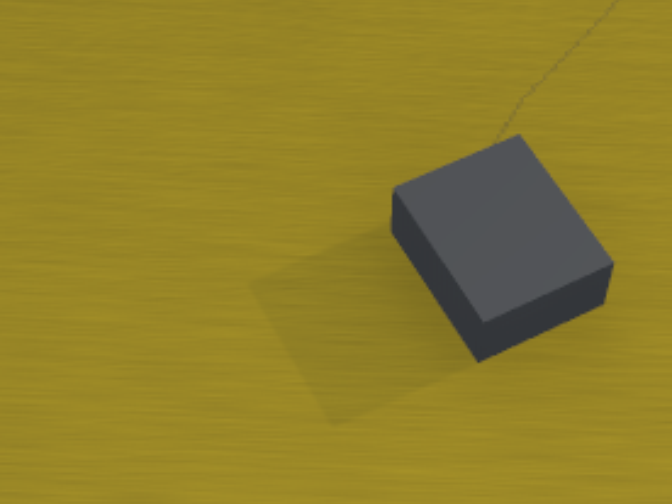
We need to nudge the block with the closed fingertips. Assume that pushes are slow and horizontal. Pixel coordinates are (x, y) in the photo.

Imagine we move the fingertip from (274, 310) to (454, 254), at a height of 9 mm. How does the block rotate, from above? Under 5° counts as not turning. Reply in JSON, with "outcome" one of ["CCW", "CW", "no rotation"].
{"outcome": "no rotation"}
